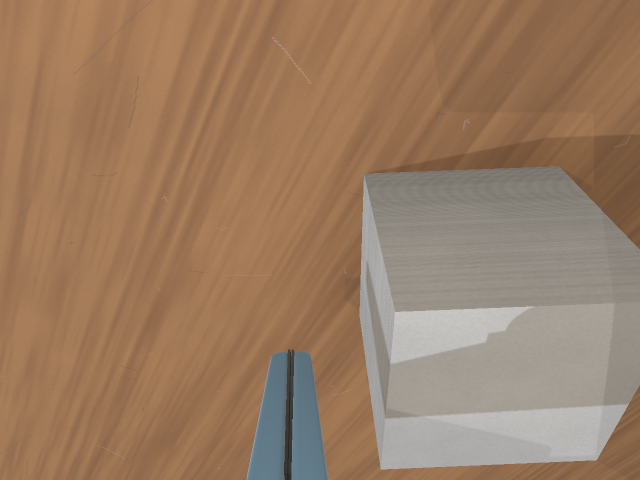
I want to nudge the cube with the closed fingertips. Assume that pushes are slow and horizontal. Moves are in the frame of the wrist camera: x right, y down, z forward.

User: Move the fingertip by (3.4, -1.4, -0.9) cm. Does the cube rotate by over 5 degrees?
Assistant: Yes
